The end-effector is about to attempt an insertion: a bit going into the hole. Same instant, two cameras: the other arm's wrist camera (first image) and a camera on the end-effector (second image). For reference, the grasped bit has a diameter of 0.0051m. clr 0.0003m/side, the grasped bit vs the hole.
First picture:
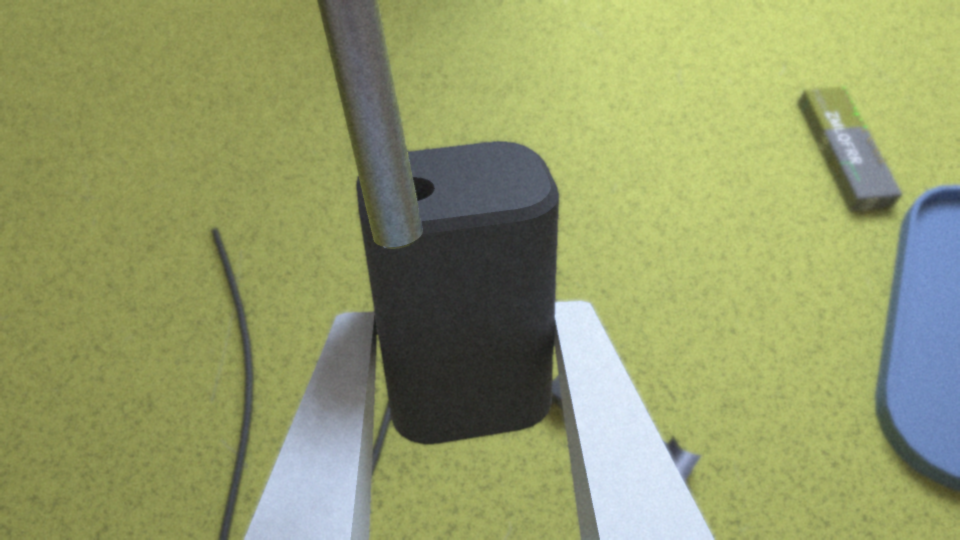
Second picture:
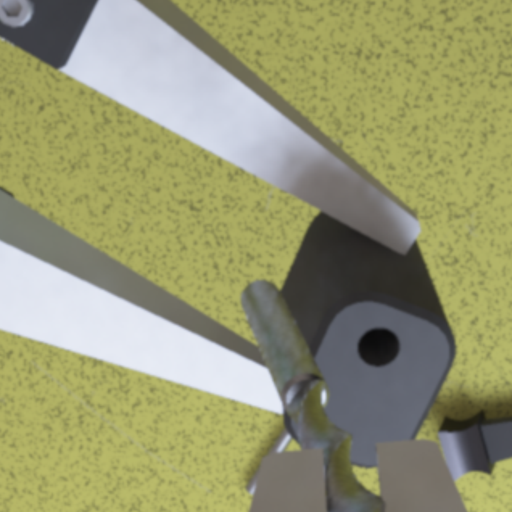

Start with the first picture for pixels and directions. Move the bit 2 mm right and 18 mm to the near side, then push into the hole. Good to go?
No. That move goes the wrong way. Swing the bit's rear end 5° right and 7° to the near side, pivoting on its leading end. Shift the bit 2 mm right and 18 mm to the far side. Then push it straight in.
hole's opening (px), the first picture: (411, 189)
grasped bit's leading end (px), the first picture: (399, 238)
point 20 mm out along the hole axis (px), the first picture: (395, 32)
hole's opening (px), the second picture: (378, 347)
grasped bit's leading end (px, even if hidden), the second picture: (260, 297)
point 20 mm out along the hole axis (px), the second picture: (395, 416)
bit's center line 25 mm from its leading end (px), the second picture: (297, 378)
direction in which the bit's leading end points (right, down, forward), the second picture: [-0.23, -0.40, 0.89]
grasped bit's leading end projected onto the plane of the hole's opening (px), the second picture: (259, 281)
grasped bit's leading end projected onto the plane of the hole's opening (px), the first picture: (404, 281)
